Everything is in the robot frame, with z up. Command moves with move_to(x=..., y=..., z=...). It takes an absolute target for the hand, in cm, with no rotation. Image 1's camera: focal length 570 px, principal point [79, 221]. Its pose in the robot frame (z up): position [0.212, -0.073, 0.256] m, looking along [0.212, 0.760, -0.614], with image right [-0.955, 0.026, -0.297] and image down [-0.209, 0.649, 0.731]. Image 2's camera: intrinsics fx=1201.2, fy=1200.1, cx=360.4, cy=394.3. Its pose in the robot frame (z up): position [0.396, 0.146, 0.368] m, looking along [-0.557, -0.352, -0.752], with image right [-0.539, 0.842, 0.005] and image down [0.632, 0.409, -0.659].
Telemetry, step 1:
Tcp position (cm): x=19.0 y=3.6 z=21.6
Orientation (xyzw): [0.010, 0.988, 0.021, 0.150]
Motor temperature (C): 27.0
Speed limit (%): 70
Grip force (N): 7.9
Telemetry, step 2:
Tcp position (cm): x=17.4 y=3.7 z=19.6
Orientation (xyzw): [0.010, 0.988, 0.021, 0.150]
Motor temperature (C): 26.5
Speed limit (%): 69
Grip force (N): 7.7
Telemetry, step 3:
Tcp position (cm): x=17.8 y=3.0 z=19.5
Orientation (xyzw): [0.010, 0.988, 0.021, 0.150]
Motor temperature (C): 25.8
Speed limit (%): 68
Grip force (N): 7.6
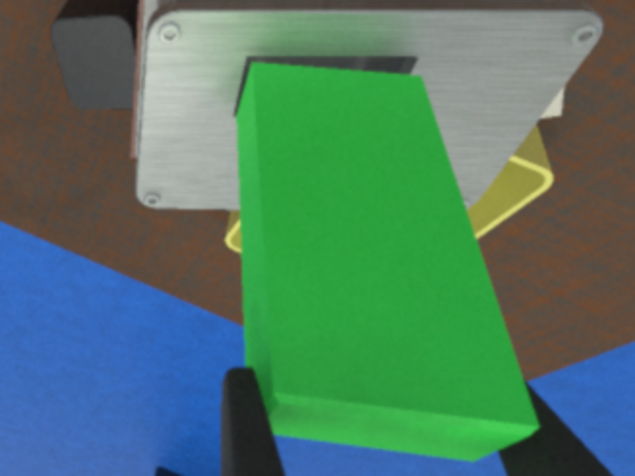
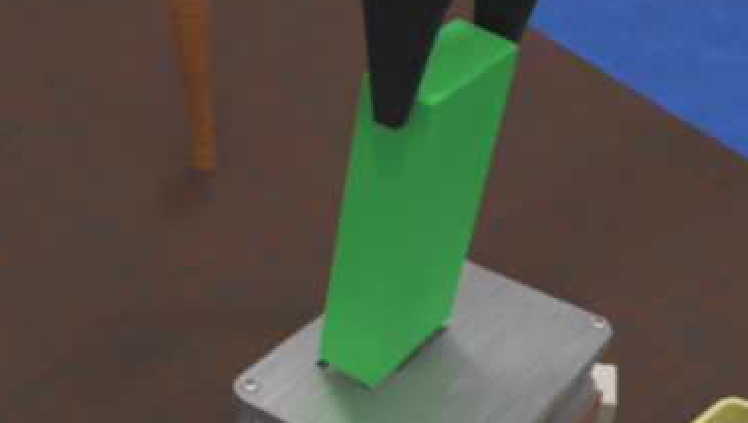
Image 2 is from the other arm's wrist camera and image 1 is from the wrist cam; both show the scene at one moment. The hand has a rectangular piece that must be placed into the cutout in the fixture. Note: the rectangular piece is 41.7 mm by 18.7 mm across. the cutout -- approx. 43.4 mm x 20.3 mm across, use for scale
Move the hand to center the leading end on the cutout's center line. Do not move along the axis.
move_to(x=17.8, y=3.0, z=19.5)
